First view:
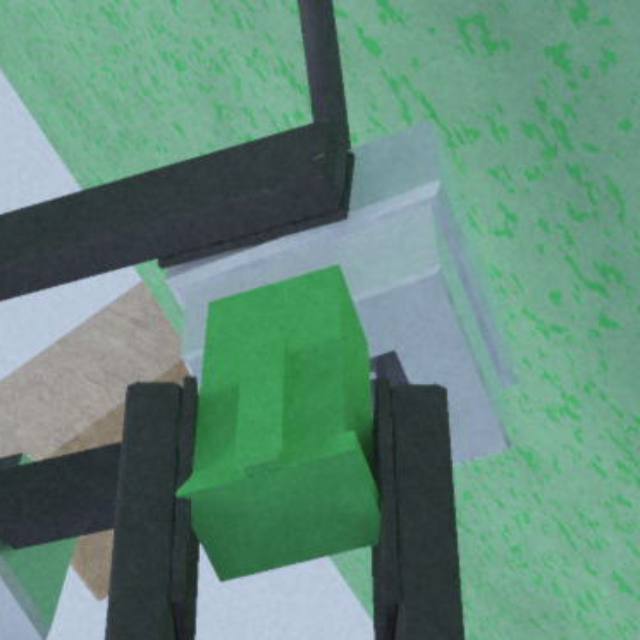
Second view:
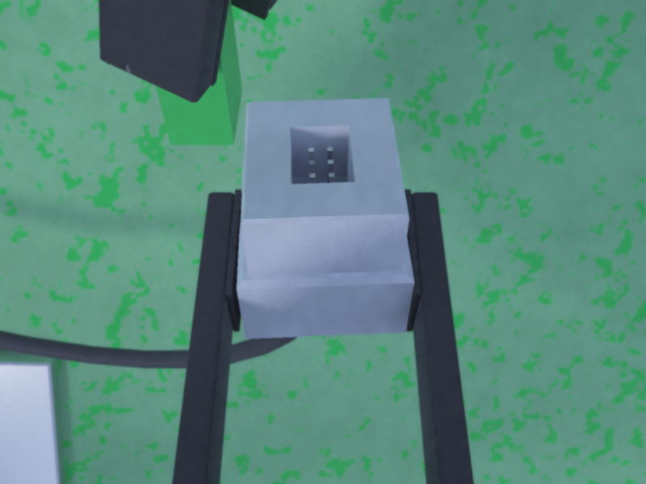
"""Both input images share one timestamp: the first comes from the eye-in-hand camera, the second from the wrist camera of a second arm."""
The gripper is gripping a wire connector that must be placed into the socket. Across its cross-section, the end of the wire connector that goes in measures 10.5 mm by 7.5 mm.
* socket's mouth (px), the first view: [350, 405]
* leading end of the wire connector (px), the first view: [289, 320]
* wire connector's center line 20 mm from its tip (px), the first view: [285, 481]
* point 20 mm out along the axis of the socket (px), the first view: [358, 560]
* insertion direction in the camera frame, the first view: [0.01, -0.65, 0.76]
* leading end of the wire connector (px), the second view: [208, 118]
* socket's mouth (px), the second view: [321, 153]
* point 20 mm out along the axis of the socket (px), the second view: [320, 14]
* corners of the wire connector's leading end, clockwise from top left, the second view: [184, 91], [242, 91], [234, 146], [170, 146]
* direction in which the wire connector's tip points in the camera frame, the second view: [0.01, 0.65, 0.76]
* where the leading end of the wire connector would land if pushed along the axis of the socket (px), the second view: [214, 157]
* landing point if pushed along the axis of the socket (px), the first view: [289, 277]

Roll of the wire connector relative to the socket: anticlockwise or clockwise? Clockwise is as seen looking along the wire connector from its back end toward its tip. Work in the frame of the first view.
clockwise

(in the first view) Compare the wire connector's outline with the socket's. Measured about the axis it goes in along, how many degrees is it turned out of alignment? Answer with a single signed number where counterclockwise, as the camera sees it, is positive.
-3.5 degrees

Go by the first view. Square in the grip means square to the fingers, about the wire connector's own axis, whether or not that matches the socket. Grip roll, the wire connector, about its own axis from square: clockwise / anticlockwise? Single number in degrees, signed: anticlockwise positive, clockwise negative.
+19.4

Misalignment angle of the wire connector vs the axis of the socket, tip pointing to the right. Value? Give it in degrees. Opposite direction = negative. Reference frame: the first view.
+0.5

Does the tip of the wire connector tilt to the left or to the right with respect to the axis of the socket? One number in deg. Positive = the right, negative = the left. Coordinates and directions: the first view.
+0.5

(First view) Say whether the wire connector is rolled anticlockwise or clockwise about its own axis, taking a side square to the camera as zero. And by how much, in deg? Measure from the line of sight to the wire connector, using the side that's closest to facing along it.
anticlockwise, 20.0°

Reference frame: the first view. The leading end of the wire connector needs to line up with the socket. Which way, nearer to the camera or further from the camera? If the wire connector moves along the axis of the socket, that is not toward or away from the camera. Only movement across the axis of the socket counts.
further

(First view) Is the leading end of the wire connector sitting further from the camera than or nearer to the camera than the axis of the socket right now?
nearer

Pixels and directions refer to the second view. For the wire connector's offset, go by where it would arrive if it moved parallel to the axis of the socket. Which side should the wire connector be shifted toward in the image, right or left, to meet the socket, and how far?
Right, 14 mm
